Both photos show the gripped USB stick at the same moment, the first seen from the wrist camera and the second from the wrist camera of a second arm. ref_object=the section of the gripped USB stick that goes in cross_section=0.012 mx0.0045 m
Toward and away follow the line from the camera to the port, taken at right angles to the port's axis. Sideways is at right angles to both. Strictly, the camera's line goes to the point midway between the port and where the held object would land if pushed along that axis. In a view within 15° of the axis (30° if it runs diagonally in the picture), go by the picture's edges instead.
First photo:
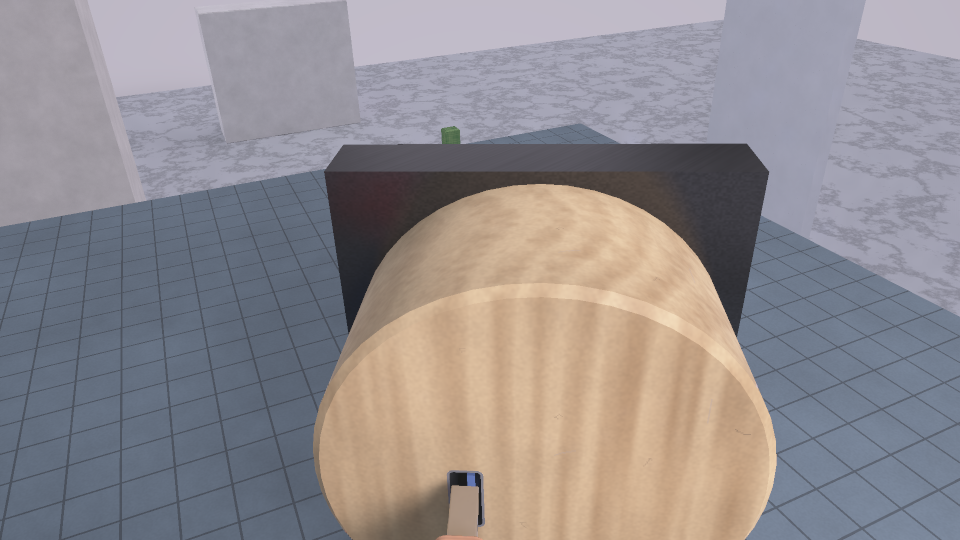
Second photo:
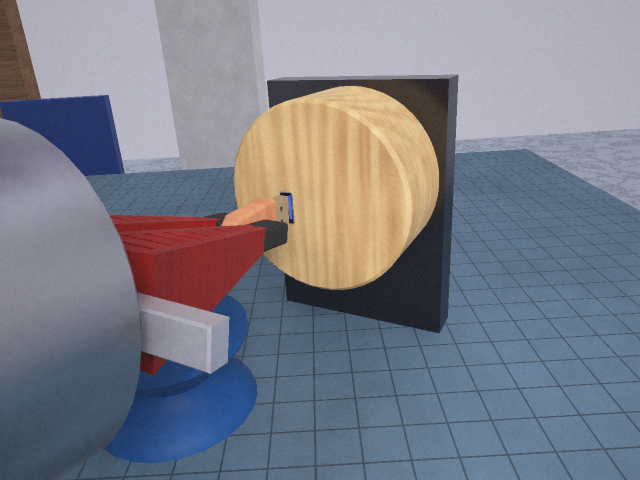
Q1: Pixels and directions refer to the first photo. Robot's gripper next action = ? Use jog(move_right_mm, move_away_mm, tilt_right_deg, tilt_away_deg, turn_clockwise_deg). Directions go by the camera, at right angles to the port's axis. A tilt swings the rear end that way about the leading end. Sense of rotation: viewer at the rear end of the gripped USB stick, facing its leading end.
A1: jog(0.0, 0.0, -2, 1, -3)
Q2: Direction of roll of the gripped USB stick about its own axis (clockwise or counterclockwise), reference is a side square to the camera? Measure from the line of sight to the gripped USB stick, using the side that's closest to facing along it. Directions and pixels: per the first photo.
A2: Counterclockwise
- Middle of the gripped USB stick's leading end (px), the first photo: [464, 510]
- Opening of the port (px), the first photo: [466, 499]
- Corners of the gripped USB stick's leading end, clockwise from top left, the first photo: [451, 484], [478, 485], [477, 535], [451, 534]
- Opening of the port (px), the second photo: [287, 208]
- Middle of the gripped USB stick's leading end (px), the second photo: [283, 210]
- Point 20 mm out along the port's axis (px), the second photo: [258, 225]
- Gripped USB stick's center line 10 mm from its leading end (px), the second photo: [270, 218]
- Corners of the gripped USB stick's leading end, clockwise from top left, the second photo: [278, 194], [288, 196], [289, 225], [279, 223]
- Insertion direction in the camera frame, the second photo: [0.46, -0.36, 0.81]
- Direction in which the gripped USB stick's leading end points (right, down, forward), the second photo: [0.43, -0.35, 0.83]
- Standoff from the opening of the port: 2.4 mm
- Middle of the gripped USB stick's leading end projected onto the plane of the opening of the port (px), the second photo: [287, 208]
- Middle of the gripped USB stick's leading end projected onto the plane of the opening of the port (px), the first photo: [466, 499]
